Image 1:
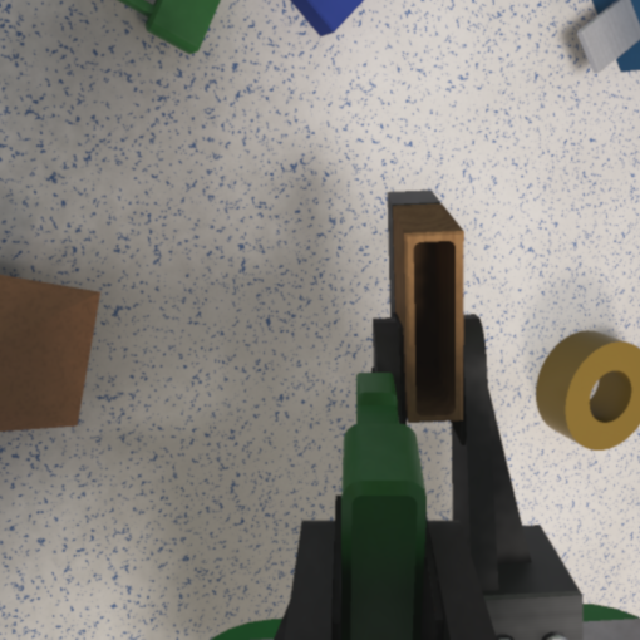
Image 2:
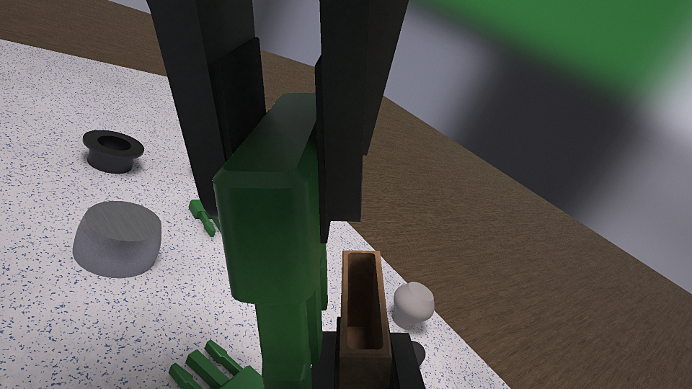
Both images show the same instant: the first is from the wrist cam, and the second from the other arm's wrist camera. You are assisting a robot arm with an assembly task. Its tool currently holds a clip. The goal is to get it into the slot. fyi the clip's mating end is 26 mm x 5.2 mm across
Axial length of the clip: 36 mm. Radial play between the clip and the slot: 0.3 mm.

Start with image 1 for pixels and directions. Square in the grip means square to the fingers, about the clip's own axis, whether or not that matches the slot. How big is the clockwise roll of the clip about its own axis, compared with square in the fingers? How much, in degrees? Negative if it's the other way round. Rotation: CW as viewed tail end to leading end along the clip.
0
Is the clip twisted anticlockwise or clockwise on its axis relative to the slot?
Clockwise
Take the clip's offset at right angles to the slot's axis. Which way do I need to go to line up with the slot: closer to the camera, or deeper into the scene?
Closer to the camera.
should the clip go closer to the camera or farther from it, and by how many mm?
closer to the camera, 14.7 mm
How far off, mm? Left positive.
12.2 mm
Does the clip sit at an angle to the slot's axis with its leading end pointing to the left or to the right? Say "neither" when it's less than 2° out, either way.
neither
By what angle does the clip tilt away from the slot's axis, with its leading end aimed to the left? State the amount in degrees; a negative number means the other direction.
-1
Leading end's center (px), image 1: (373, 446)
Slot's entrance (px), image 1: (435, 331)
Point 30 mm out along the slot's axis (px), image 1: (471, 429)
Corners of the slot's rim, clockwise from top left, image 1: (413, 242), (455, 240), (455, 414), (416, 416)
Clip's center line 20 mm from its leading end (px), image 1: (377, 526)
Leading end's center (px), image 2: (303, 352)
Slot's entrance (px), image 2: (363, 293)
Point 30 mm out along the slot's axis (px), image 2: (370, 143)
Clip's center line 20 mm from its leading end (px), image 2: (295, 239)
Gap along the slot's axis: 0.0026 m
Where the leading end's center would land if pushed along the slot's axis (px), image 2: (304, 364)
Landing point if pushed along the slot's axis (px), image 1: (372, 437)
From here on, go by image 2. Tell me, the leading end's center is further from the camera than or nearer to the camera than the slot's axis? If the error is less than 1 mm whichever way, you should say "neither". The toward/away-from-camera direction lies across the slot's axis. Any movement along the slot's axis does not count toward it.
Nearer
